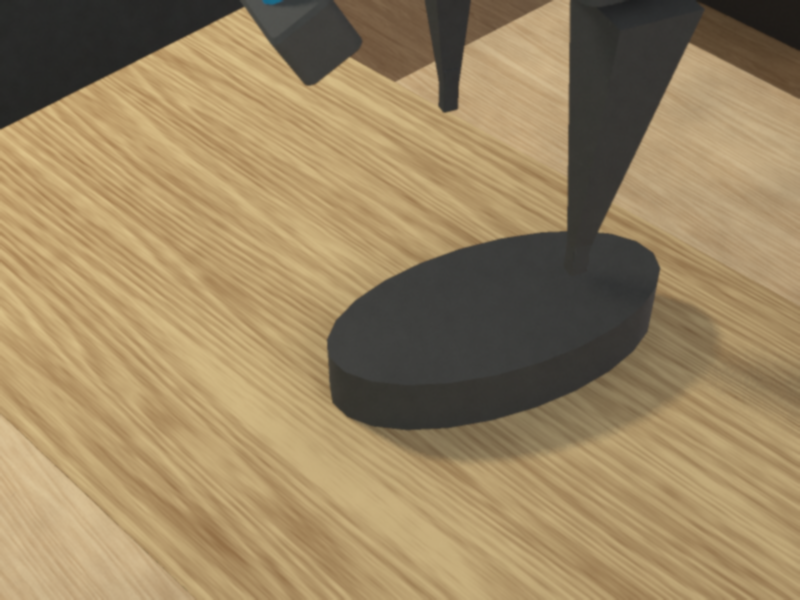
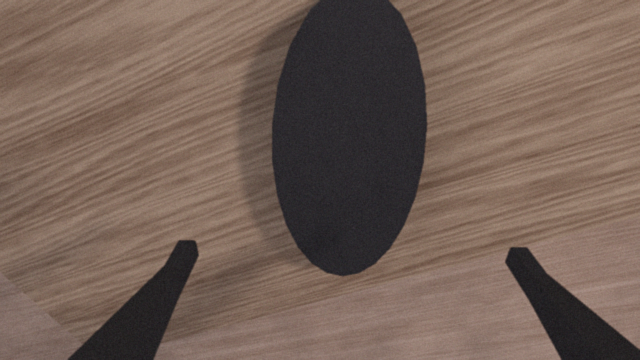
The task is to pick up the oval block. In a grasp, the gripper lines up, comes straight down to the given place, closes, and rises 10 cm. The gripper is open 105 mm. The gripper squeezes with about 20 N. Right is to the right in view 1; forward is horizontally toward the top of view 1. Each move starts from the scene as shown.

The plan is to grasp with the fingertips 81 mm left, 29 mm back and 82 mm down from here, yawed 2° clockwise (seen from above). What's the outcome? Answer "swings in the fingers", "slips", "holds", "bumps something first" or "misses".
misses

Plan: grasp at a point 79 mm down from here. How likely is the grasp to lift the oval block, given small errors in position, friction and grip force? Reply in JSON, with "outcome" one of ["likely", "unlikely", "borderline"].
{"outcome": "likely"}

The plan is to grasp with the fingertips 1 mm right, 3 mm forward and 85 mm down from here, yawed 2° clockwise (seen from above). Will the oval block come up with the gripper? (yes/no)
yes

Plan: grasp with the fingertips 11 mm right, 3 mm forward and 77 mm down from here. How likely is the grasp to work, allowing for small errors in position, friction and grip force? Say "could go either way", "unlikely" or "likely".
likely

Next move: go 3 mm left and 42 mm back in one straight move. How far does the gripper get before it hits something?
All the way

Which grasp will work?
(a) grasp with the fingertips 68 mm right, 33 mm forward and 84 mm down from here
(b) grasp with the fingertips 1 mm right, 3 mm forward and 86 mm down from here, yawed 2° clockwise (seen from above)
(b)
